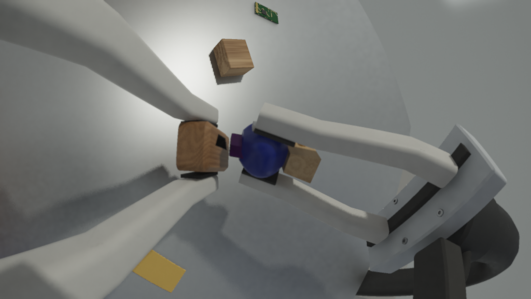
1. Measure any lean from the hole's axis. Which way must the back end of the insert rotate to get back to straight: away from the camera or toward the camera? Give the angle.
Toward the camera, 16°
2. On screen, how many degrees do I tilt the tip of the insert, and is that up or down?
10°, down
